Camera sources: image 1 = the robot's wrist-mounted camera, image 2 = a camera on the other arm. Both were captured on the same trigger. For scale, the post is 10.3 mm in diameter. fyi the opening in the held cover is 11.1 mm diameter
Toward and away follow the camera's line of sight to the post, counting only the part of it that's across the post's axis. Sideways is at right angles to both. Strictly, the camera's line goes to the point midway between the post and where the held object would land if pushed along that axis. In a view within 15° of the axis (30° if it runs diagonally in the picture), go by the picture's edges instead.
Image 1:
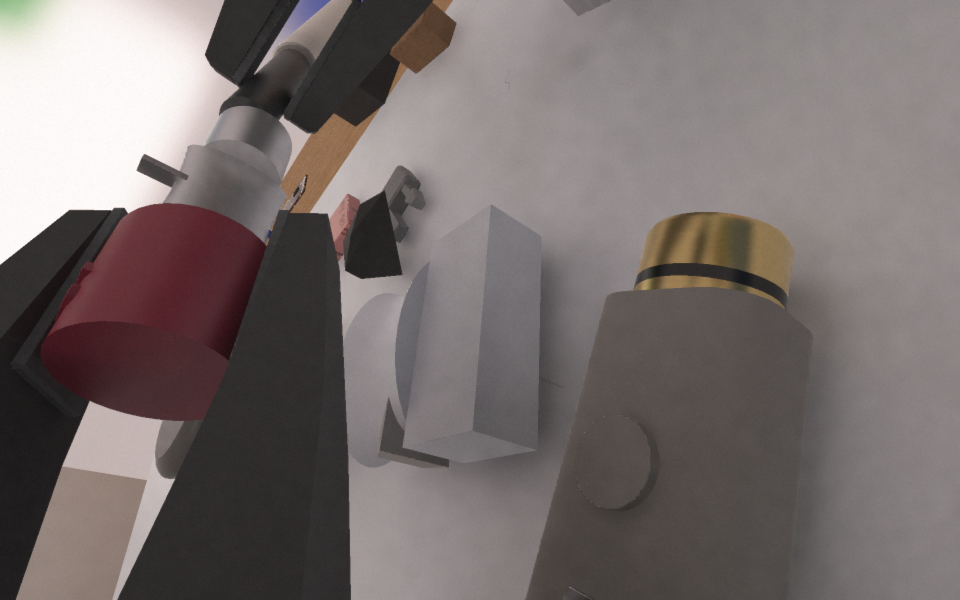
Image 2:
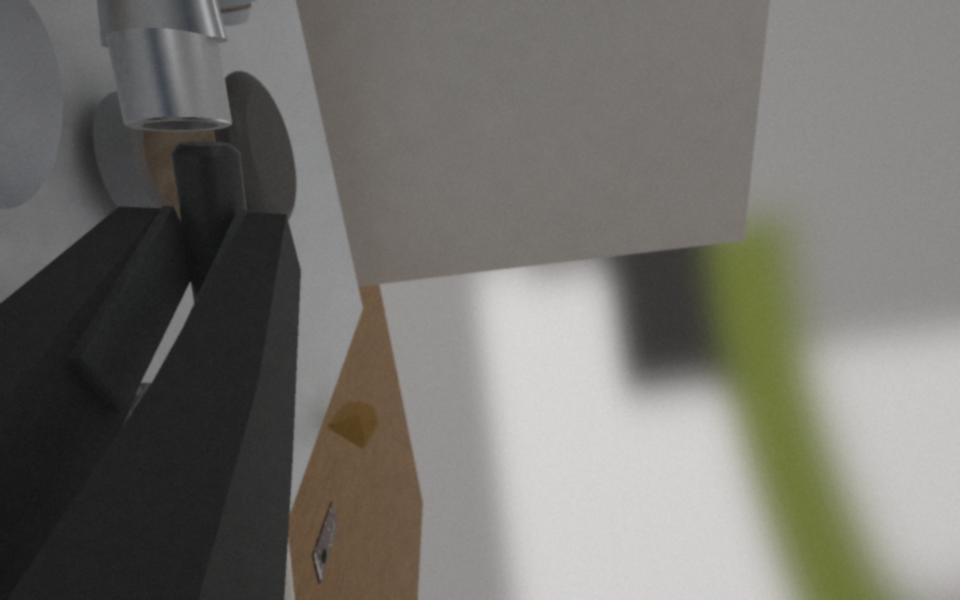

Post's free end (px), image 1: [242, 123]
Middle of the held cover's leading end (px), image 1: [254, 139]
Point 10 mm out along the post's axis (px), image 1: [226, 140]
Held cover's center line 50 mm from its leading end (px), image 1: [172, 325]
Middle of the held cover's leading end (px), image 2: [180, 125]
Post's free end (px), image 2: [205, 143]
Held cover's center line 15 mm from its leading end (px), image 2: [161, 25]
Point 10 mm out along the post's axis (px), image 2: [196, 77]
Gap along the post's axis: 2.6 mm
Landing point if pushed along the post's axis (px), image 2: [183, 142]
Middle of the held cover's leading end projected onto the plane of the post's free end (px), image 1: [258, 134]

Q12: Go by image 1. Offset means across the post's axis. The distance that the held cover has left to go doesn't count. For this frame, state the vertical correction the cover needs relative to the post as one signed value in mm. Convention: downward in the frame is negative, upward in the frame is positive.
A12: +2.5 mm

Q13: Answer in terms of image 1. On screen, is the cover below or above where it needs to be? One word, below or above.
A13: below

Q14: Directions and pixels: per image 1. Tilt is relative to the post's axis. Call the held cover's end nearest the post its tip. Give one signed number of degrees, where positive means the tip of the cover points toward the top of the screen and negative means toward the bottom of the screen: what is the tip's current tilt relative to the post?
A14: 12

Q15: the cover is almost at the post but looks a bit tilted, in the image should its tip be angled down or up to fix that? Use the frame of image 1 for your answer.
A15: its tip should be angled down.

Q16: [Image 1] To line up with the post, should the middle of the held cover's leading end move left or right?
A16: Left
